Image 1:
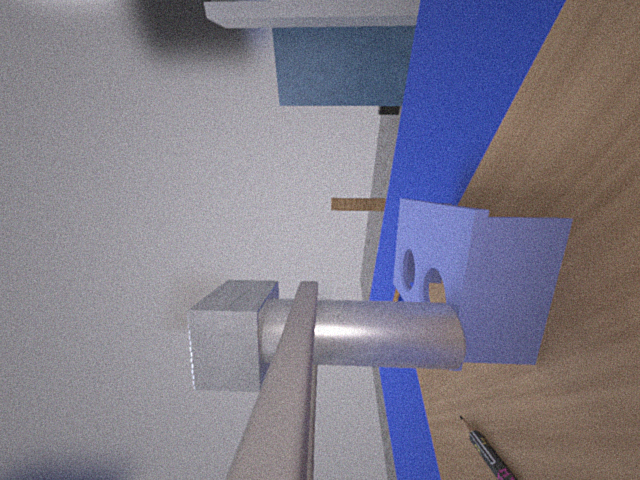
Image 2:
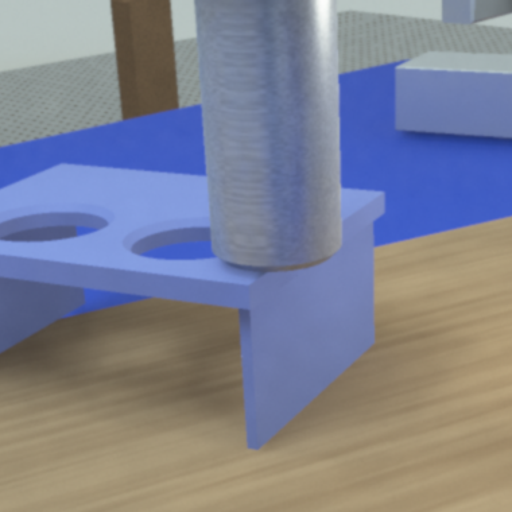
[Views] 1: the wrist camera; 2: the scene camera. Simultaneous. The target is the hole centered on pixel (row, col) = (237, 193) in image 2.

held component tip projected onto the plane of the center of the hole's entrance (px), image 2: (277, 258)
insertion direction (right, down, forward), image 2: [0.04, 0.87, 0.49]
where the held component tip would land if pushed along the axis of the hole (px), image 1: (452, 334)
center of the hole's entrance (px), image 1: (430, 294)
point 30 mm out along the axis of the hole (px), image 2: (184, 116)
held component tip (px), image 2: (277, 253)
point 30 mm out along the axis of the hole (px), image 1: (382, 292)
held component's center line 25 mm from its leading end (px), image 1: (400, 332)
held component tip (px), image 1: (450, 334)
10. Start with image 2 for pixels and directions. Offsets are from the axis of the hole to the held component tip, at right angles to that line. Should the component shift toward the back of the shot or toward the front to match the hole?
Toward the back
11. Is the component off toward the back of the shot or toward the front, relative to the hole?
Toward the front
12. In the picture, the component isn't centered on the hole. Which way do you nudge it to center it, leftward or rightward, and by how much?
Leftward, 20 mm
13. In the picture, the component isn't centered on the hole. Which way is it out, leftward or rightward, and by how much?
Rightward, 20 mm
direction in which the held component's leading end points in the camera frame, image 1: [1.00, 0.02, -0.03]
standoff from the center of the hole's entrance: 1 mm
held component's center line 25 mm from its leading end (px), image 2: (272, 148)
